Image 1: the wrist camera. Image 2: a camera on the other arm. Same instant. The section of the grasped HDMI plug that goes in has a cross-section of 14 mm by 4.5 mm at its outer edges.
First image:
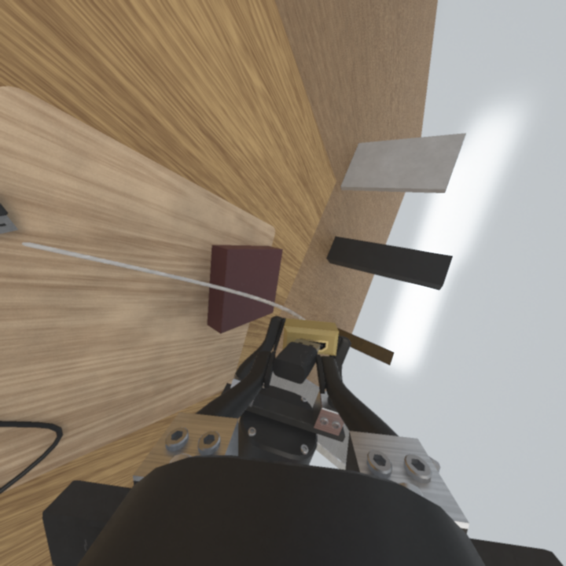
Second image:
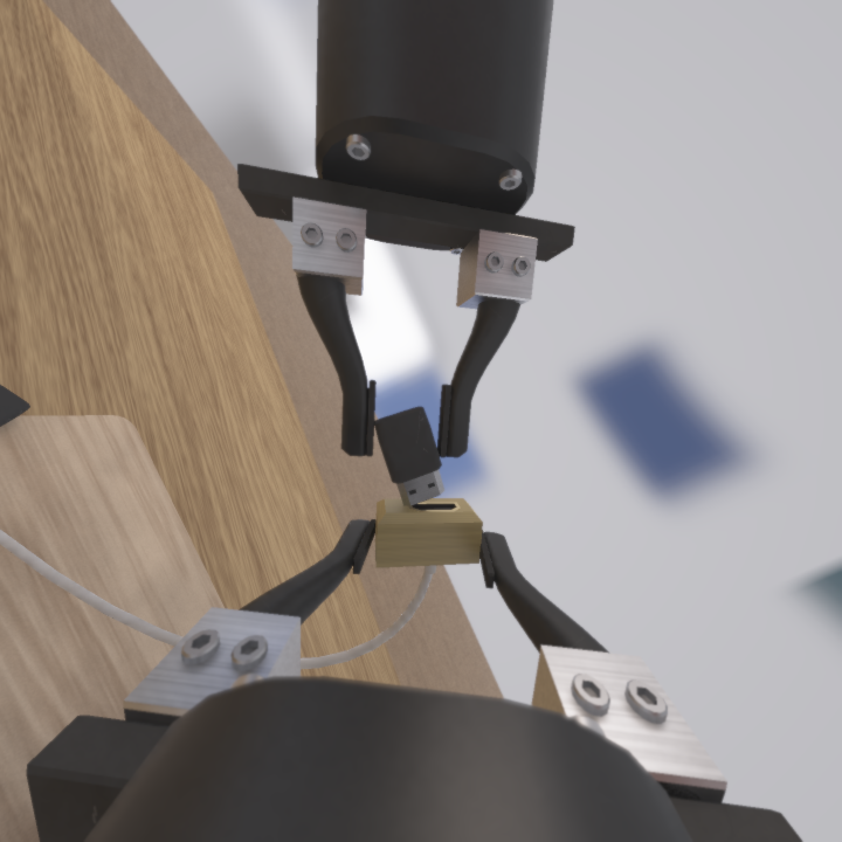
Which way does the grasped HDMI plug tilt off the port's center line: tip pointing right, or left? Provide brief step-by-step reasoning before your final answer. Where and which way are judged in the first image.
Tip at (308, 344)
20 mm back along its center line: (294, 362)
If it were straight, that would be at (309, 364)
The difference has a component of 14.2 px left
At about 2.08 px/mm, that's 14.2 / 2.08 = 6.8 mm
Its tail end leans asin(6.8 / 20) = 20° that way, so its tip points right
Answer: right
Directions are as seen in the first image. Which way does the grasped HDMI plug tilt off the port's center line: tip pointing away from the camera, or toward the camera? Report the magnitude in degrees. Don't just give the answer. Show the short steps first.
Tip at (308, 344)
20 mm back along its center line: (294, 362)
If it were straight, that would be at (309, 364)
The difference has a component of 1.9 px toward the camera
At about 1.92 px/mm, that's 1.9 / 1.92 = 1.0 mm
Its tail end leans asin(1.0 / 20) = 3° that way, so its tip points away from the camera
Answer: away, 3 degrees
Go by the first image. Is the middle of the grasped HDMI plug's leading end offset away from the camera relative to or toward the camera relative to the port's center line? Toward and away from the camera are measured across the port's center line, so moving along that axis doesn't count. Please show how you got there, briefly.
The first image: tip at (308, 344), port at (313, 345)
The second image: tip at (424, 498), port at (434, 506)
Let g be the gap along the axis, d the offset away from the first image's camera, and s the offset to the right in the first image
s ≈ -3.0 mm
In the first image it looks -0.6 mm out along the axis: 0.46 g + 0.89 d + 0.02 s = -0.6
In the second image it looks 2.4 mm out along the axis: 0.92 g - 0.37 d + 0.16 s = 2.4
Solving: g = 2.4 mm, d = -1.8 mm
Answer: toward
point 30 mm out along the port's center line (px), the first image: (317, 378)
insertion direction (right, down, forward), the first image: [0.10, -0.17, 0.98]
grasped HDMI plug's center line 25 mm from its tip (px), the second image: (401, 424)
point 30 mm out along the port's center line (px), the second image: (441, 413)
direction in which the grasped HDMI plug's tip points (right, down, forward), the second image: [0.28, 0.94, 0.19]
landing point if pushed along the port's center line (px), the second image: (423, 505)
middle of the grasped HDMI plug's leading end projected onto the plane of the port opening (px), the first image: (307, 342)
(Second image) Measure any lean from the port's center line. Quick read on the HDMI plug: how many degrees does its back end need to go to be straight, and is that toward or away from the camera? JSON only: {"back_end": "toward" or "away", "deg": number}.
{"back_end": "away", "deg": 5}
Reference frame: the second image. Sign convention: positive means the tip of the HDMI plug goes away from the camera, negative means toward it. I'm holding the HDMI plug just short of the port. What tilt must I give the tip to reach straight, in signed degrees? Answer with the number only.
-5
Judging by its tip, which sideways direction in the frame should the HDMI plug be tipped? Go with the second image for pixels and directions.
Left
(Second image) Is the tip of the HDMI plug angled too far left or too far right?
Too far right
